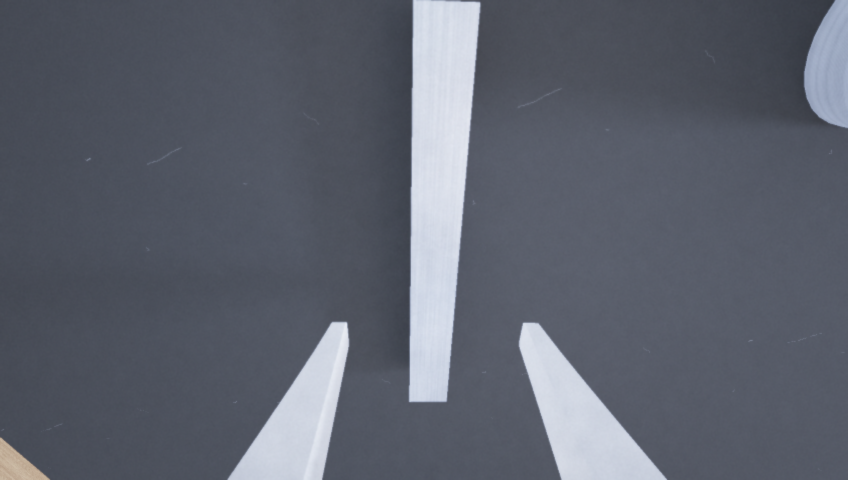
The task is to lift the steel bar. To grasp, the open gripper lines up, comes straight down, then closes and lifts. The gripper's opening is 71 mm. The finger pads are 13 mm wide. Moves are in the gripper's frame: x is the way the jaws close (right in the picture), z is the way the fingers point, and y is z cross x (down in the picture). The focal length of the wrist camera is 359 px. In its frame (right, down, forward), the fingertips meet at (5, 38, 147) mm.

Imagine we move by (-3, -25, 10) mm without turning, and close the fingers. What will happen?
The fingers miss it, and close on air.

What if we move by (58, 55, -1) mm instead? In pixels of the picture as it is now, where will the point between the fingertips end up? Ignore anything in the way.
(549, 418)
